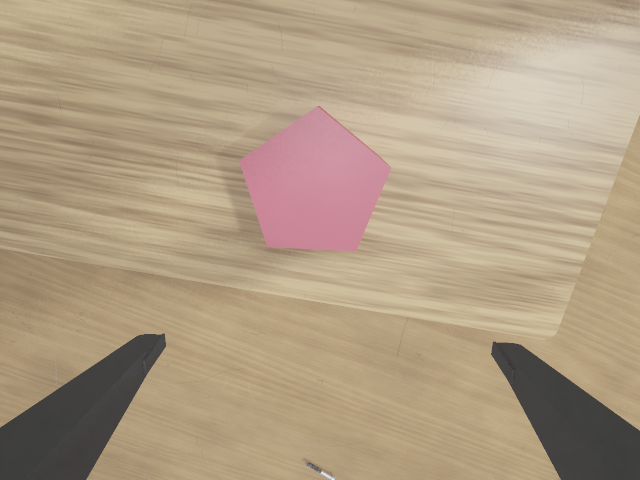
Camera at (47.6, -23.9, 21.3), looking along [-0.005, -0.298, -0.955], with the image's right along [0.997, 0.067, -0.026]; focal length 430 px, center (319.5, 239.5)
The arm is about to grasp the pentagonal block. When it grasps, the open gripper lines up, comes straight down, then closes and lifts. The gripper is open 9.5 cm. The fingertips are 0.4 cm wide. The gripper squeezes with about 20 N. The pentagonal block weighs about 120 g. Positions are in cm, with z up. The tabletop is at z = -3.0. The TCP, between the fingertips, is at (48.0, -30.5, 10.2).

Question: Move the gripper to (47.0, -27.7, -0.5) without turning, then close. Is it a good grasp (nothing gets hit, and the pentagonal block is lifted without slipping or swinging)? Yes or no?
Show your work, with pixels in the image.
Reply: Open fingertips: (221, 181) and (406, 184)
Their height above the table: 2.5 cm
Way in: clear.
The fingers overlap it by 1.5 cm from their tips.
Width at the pads: 6.5 cm
Once gripped, the pads press on it about 20° from head-on.
Weight: about 120 g
Center of mass: (315, 181), 0.2 cm horizontally from the middle of where it's gripped
The pads can hold that.
Answer: Yes

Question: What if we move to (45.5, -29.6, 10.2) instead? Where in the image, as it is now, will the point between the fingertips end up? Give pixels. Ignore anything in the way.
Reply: (242, 308)

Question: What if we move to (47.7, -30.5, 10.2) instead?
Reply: (317, 342)

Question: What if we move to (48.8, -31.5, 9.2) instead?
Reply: (349, 355)
